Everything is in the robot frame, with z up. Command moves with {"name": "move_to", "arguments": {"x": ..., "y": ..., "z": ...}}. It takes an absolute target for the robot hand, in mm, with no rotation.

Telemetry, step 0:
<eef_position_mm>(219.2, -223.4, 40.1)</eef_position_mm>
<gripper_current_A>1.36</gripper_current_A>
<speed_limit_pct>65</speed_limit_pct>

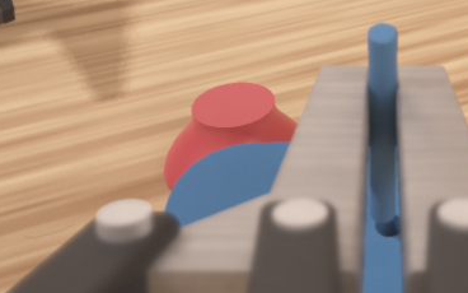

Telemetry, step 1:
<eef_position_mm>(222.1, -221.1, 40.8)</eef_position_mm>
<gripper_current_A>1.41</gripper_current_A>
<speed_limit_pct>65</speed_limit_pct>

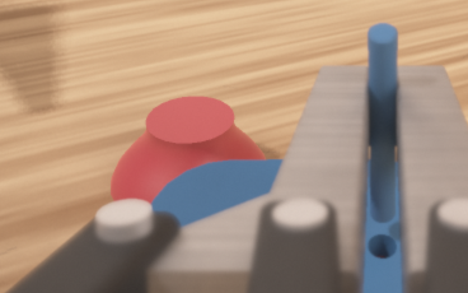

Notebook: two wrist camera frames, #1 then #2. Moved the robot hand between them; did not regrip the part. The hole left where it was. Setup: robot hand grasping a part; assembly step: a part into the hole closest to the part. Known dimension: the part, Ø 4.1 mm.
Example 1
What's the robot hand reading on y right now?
-221.1 mm

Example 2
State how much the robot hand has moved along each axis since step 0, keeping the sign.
(2.9, 2.3, 0.7)
